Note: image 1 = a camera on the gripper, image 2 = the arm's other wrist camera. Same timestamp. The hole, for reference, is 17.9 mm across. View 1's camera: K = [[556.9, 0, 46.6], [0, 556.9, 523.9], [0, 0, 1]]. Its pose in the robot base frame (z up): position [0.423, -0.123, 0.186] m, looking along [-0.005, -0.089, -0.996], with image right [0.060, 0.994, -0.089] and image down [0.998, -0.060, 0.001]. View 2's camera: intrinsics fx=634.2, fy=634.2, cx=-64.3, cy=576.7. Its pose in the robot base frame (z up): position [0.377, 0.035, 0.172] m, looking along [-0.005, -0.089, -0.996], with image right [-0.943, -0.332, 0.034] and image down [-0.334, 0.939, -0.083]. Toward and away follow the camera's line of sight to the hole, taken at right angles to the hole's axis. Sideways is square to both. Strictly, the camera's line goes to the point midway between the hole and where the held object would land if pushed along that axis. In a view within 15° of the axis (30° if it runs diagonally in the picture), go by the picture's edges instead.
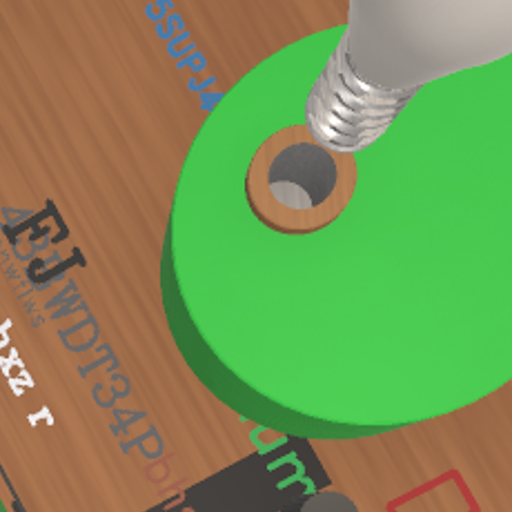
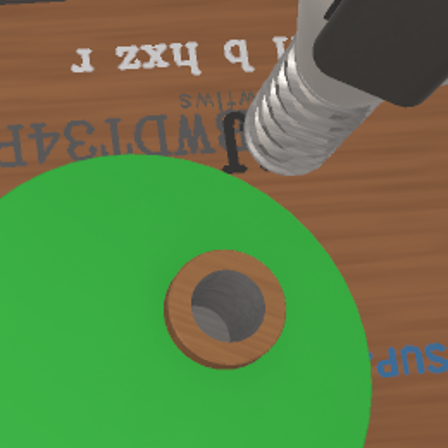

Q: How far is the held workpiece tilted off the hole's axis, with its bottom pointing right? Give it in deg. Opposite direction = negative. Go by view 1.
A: -4

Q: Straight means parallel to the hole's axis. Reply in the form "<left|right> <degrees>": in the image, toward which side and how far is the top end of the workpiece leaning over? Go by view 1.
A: right 4

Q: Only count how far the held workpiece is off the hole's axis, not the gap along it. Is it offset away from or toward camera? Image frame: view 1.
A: Toward

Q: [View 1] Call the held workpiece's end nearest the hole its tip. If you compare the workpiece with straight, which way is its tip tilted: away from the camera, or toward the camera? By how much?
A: Toward the camera, 3 degrees

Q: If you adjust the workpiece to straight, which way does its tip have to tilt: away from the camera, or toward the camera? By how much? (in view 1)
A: Away from the camera, 3 degrees

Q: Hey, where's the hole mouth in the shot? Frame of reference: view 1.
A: [302, 176]

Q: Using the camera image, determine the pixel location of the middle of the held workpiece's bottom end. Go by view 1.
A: [344, 113]

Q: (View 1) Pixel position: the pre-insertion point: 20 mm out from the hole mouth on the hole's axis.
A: [333, 122]

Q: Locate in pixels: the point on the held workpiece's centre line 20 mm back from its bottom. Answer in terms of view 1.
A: [410, 23]

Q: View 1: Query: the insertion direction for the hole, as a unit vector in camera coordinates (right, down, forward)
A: [0.09, 0.00, 1.00]

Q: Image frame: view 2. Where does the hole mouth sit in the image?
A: [228, 306]

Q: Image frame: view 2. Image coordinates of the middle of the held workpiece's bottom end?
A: [289, 130]

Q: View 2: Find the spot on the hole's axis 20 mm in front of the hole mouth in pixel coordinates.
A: [276, 256]

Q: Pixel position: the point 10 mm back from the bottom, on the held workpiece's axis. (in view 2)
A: [324, 86]

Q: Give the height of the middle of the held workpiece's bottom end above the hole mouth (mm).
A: 40.2 mm

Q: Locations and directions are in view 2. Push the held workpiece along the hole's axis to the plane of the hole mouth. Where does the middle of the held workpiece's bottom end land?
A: [189, 263]

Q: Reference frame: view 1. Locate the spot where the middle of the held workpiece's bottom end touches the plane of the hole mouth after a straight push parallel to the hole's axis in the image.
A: [278, 222]
